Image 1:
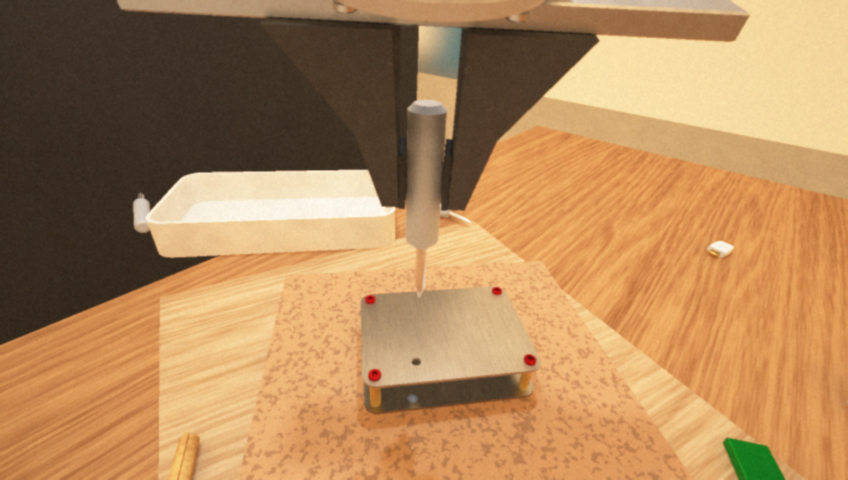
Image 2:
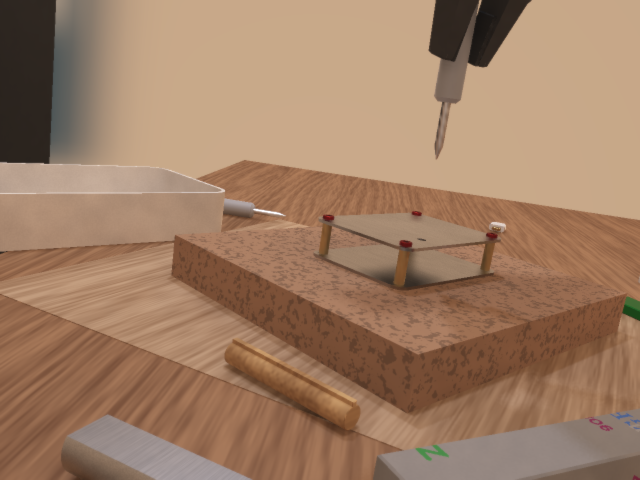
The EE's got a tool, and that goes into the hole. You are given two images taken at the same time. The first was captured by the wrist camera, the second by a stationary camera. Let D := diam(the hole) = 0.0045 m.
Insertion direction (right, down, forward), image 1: [-0.04, 0.85, 0.53]
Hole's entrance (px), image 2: [421, 239]
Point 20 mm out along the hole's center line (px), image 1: [417, 330]
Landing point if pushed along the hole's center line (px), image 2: [421, 239]
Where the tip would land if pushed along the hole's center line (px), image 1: [416, 361]
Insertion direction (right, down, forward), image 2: [-0.14, 0.96, 0.22]
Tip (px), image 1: [419, 297]
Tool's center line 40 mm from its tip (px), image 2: [452, 72]
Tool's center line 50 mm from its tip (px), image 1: [424, 185]
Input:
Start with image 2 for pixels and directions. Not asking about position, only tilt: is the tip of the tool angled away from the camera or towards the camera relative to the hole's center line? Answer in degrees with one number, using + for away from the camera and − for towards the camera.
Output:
0
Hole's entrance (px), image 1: [416, 361]
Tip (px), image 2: [436, 159]
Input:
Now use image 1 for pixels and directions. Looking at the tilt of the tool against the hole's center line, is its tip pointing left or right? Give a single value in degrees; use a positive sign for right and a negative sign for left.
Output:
0
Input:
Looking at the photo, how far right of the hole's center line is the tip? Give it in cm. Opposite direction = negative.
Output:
0.0
